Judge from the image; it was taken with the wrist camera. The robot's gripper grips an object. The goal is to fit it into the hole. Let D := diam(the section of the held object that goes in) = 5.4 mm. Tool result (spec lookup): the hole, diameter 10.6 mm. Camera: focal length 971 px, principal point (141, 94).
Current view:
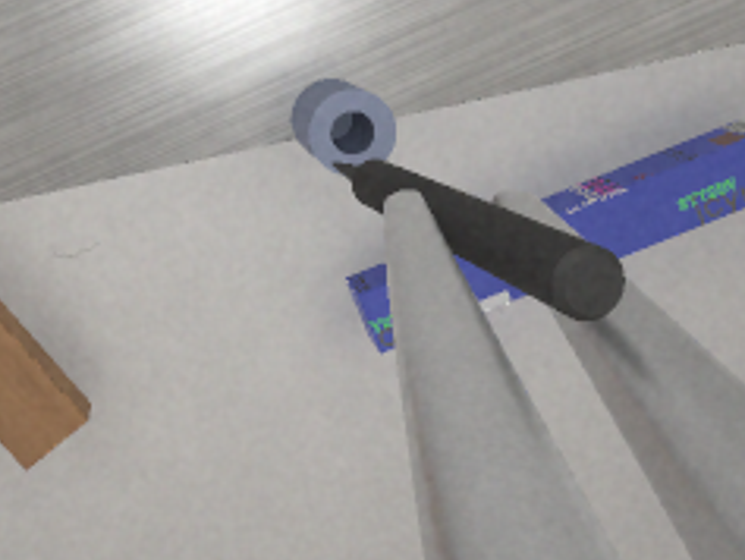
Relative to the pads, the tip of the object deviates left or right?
left
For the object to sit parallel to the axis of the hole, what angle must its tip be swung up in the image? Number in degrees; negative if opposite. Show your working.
Tip at (333, 163)
50 mm back along its center line: (429, 208)
If it were straight, that would be at (397, 220)
The difference has a component of 10.8 px up in the image
At about 6.04 px/mm, that's 10.8 / 6.04 = 1.8 mm
Its tail end leans asin(1.8 / 50) = 2° that way, so its tip points down in the image
Answer: 2
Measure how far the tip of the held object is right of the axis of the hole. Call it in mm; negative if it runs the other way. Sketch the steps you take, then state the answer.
Tip at (333, 163), hole at (352, 132)
Gap along the axis ≈ 24.8 mm
Pushed straight in, it lands at (312, 144)
Its miss has a component of 39.9 px left
Scale that way ≈ 4.18 px/mm
Offset = 39.9 / 4.18 = 9.5 mm
Answer: -9.5
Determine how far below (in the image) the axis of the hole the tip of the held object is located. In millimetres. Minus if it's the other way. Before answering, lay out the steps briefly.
Tip at (333, 163), hole at (352, 132)
Gap along the axis ≈ 24.8 mm
Pushed straight in, it lands at (312, 144)
Its miss has a component of 11.8 px down in the image
Scale that way ≈ 4.14 px/mm
Offset = 11.8 / 4.14 = 2.9 mm
Answer: 2.9
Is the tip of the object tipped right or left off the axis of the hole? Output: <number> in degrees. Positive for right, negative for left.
-6
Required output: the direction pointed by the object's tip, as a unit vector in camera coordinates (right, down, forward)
[-0.12, -0.08, 0.99]
